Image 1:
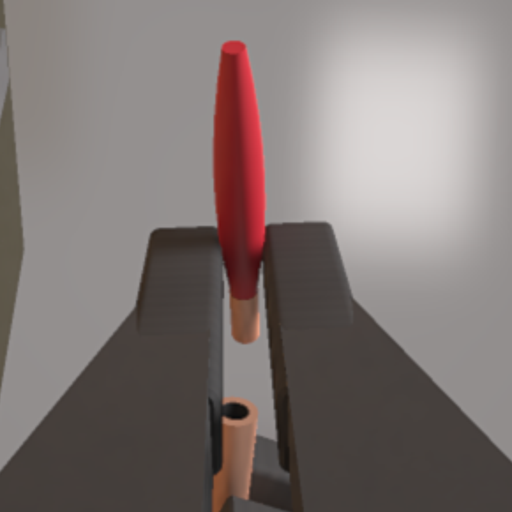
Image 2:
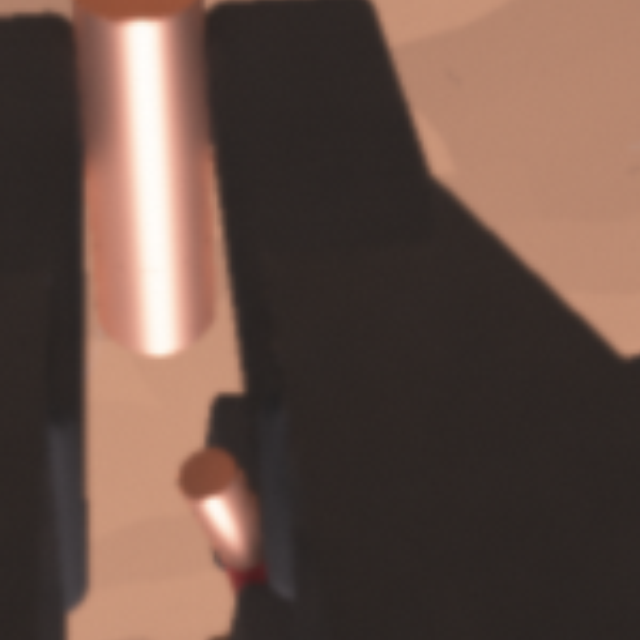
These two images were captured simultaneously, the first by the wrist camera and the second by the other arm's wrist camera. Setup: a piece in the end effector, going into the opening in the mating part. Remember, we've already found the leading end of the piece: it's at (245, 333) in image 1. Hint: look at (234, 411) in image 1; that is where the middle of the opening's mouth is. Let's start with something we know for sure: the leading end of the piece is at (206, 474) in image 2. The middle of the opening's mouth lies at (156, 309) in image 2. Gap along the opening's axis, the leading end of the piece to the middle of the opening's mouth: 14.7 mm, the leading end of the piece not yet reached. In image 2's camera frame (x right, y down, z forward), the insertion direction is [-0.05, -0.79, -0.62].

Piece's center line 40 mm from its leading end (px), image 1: (235, 90)
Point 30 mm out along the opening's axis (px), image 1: (255, 225)
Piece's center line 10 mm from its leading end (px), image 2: (251, 552)
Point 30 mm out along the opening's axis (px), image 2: (176, 630)
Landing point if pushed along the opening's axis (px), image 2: (198, 306)
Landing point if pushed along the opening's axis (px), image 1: (235, 421)

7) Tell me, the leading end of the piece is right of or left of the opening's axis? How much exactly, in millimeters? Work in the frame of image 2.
Right, 2.4 mm

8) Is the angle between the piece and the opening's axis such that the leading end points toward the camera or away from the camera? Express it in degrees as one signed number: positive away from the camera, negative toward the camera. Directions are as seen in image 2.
-8

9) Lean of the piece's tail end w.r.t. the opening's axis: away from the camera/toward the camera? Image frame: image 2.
Away

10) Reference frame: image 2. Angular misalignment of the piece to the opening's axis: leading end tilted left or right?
Left

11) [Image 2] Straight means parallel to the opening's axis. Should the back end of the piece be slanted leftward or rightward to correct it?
It should be slanted leftward.

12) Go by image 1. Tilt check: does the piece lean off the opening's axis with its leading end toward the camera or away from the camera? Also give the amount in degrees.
Away, 17 degrees

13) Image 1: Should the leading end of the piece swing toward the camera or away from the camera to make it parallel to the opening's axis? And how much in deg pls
Toward, 17 degrees
